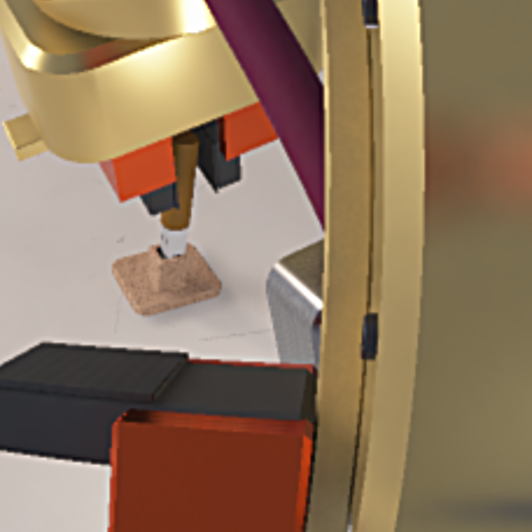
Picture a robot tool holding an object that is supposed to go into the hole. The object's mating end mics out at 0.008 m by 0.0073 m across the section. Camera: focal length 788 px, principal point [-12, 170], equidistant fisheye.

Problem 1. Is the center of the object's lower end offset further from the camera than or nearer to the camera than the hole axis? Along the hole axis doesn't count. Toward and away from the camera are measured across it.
Nearer
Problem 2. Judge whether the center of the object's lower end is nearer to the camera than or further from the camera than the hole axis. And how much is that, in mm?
3.4 mm nearer
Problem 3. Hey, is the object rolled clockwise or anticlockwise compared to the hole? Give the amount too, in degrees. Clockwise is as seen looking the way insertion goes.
Unclear from this view: probably between 7° clockwise and 35° anticlockwise. A closer look or another angle would help.
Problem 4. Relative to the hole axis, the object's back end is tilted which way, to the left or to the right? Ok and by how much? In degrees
4° right
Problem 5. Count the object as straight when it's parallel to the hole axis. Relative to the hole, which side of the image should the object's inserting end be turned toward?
Right
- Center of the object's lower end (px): [171, 249]
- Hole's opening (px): [167, 251]
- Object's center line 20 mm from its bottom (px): [176, 205]
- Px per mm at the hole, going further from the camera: 1.6
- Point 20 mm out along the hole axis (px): [169, 208]
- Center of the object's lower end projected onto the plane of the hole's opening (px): [171, 257]
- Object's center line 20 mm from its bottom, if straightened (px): [173, 205]
